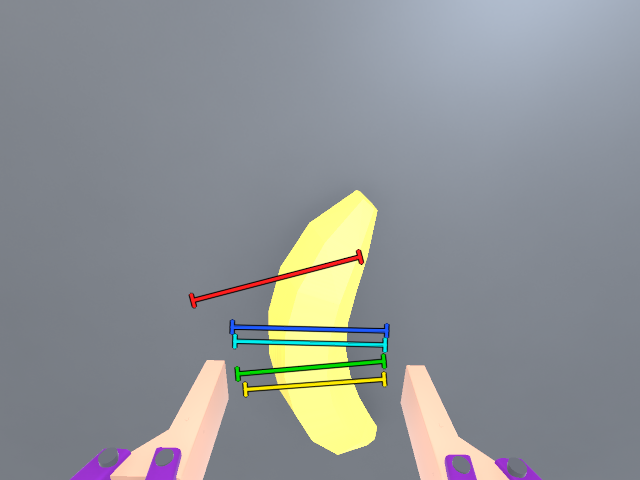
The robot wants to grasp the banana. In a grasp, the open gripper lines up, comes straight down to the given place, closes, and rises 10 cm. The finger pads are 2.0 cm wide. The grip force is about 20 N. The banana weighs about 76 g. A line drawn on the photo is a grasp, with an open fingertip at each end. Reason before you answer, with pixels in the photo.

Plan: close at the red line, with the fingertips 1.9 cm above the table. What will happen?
Open fingertips: (192, 300) and (359, 256)
Way in: a finger hits the banana at (359, 250).
Answer: A finger hits the banana on the way in.
